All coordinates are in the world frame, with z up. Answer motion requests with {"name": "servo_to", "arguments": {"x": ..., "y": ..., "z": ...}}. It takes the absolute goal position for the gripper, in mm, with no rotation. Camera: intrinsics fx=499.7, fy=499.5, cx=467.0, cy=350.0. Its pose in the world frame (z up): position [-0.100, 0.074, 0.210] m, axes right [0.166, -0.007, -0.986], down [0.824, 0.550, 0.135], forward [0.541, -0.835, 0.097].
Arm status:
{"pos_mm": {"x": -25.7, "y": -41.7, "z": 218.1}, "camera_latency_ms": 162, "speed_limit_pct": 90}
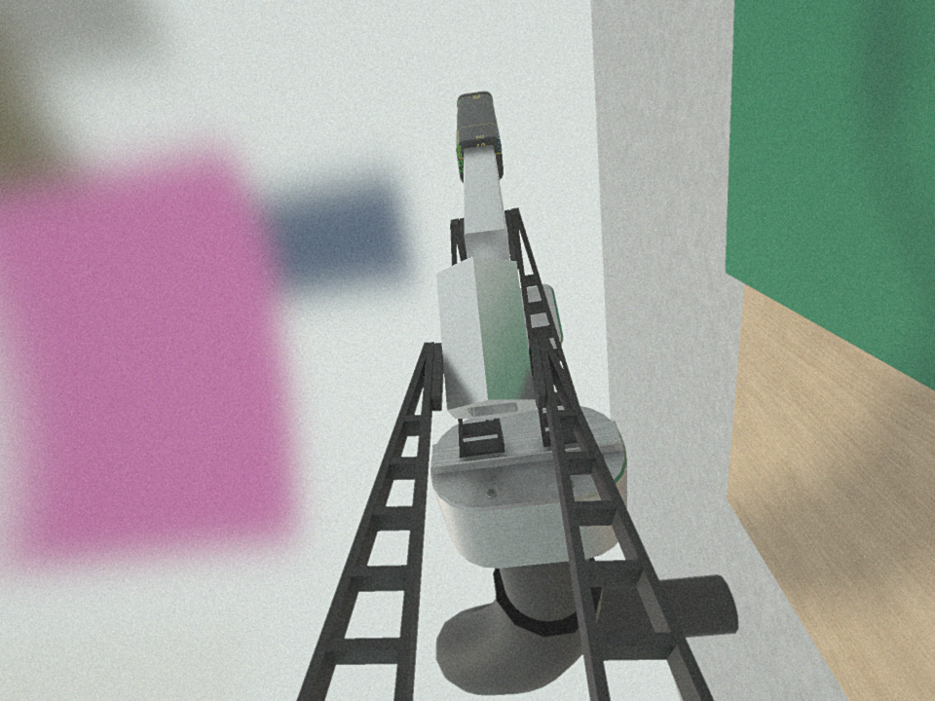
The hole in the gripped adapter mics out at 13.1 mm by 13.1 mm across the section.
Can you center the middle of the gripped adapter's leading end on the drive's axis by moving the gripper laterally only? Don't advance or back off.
{"name": "servo_to", "arguments": {"x": -29.8, "y": -41.3, "z": 214.6}}
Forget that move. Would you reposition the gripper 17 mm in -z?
{"name": "servo_to", "arguments": {"x": -25.7, "y": -41.7, "z": 201.1}}
